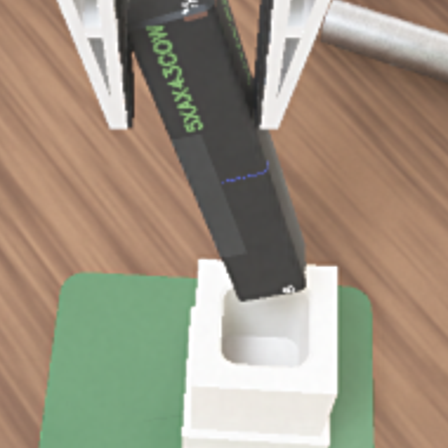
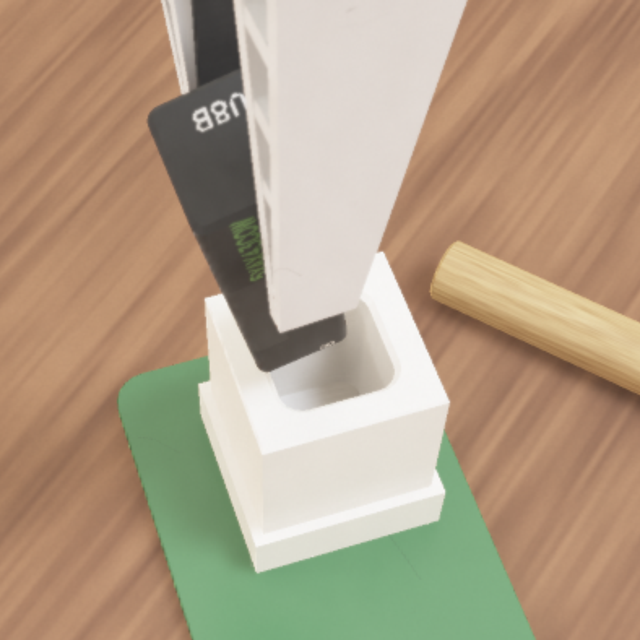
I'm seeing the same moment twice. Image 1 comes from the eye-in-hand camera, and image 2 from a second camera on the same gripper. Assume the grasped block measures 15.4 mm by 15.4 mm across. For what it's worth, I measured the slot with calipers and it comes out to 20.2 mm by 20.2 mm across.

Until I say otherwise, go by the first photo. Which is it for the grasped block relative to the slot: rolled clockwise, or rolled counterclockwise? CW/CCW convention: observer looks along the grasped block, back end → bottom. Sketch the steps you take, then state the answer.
Across its bottom, its midline runs from [241, 278] to [303, 266]
Matched to the slot, that would run from [241, 276] to [303, 268]
So it's rolled about 4° counterclockwise
=> Counterclockwise
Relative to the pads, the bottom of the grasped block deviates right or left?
Right
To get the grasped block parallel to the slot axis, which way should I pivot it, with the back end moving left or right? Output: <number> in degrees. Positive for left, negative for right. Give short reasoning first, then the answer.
Bottom at [272, 272]
50 mm back along its center line: [204, 86]
If it were straight, that would be at [295, 123]
The difference has a component of 98.0 px left
At about 5.76 px/mm, that's 98.0 / 5.76 = 17.0 mm
Its back end leans asin(17.0 / 50) = 20° that way, so its bottom points right
=> -20
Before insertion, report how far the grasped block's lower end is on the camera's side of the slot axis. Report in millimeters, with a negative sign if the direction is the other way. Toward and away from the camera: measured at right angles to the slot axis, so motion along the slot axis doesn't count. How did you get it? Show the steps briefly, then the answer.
The first photo: bottom at [272, 272], slot at [266, 323]
The second photo: bottom at [287, 313], slot at [324, 348]
Let g be the gap along the axis, d the offset away from the first photo's camera, and s the offset to the right in the first photo
s ≈ -0.4 mm
In the first photo it looks 11.3 mm out along the axis: 0.46 g + 0.89 d = 11.3
In the second photo it looks 5.1 mm out along the axis: 0.58 g - 0.22 d + 0.79 s = 5.1
Solving: g = 11.8 mm, d = 6.6 mm
=> -6.6
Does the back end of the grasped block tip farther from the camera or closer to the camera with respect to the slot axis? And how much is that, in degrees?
10 degrees farther
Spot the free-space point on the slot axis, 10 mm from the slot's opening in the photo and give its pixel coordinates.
[269, 303]
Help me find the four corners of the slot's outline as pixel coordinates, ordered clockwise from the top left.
[224, 282], [310, 287], [309, 366], [219, 361]
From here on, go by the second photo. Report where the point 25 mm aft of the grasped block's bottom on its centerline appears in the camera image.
[272, 266]
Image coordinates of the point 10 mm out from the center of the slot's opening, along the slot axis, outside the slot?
[327, 311]
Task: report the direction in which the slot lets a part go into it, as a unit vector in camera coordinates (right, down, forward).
[0.00, 0.40, 0.92]
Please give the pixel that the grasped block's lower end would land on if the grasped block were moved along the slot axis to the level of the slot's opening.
[286, 356]
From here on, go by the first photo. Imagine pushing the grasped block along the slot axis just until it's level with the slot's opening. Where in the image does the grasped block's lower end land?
[268, 298]
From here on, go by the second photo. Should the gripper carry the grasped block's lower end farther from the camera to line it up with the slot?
Yes
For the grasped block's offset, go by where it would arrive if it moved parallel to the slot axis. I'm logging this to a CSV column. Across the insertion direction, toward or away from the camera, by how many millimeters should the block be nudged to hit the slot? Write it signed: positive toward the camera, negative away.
-2.0
